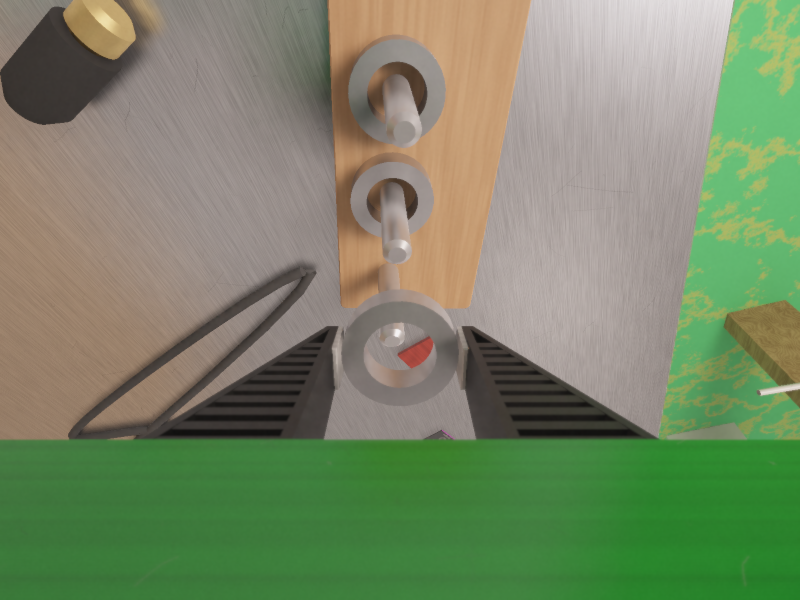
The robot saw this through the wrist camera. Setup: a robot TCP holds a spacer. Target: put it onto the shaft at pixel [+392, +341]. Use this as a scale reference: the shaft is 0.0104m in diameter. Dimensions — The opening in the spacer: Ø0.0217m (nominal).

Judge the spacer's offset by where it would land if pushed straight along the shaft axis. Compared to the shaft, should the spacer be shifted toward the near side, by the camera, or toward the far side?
Toward the far side, 26.8 mm.
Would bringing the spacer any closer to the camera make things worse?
Yes
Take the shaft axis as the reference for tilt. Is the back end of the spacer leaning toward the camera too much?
Yes
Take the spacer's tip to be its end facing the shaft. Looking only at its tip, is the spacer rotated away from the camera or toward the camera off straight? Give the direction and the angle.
Away from the camera, 19°
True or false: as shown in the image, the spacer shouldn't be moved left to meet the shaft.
False
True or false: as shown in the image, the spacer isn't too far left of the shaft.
True
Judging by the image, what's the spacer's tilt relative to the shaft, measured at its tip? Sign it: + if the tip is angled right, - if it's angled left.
2°
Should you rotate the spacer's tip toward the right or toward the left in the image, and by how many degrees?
Toward the left, 2°
